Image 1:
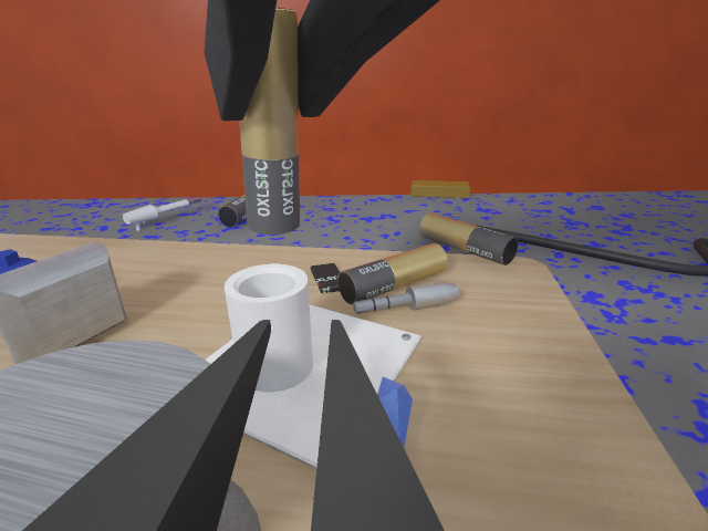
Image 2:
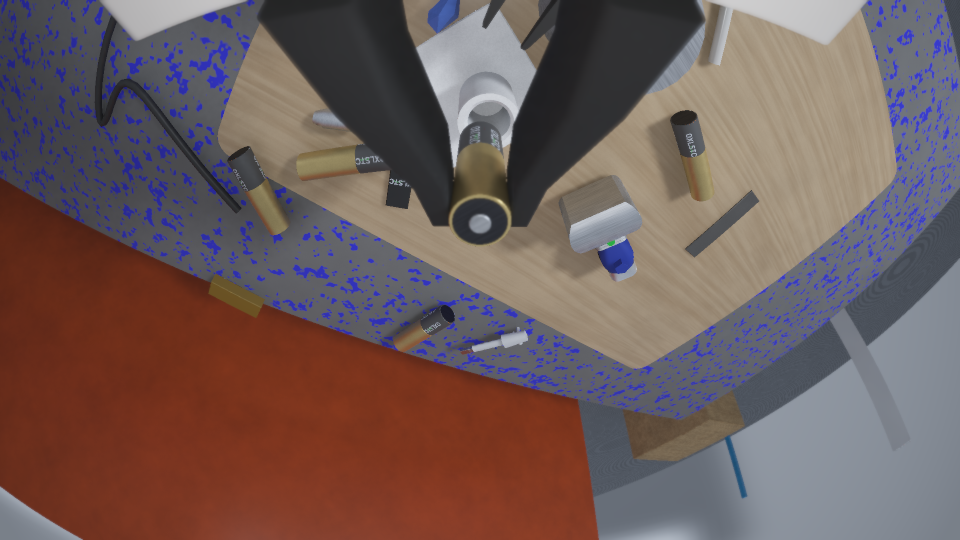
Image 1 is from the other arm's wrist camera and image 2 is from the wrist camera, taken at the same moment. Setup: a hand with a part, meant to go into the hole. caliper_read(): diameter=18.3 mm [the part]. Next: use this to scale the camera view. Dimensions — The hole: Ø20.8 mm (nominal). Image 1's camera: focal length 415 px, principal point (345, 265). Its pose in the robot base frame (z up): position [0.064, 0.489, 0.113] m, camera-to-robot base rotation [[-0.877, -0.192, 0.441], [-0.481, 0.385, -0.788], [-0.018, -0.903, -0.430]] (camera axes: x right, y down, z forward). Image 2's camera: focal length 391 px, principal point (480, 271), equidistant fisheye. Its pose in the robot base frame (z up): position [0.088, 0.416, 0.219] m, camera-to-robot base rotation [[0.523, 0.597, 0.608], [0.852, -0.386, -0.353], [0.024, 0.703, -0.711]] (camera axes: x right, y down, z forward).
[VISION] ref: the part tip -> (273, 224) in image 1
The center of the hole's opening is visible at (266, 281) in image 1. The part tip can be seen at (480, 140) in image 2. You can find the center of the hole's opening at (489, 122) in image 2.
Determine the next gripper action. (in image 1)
Swing the part's rear end 3° left and 3° farther from the camera, pivoting on its tip. Move the part 4.7 mm left and 0.9 mm closer to the camera. Then push it straight in.
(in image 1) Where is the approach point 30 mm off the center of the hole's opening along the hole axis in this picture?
(257, 203)
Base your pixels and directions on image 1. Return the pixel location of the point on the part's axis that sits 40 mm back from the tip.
(268, 104)
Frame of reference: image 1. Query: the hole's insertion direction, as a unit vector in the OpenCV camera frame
[0.02, 0.90, 0.43]
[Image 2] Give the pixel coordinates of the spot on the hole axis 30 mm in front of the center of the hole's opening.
(492, 150)
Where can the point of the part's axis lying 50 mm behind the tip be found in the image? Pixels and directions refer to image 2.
(480, 197)
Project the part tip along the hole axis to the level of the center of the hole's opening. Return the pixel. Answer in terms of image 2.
(479, 121)
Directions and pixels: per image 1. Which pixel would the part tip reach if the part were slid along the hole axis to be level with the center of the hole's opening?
(279, 278)
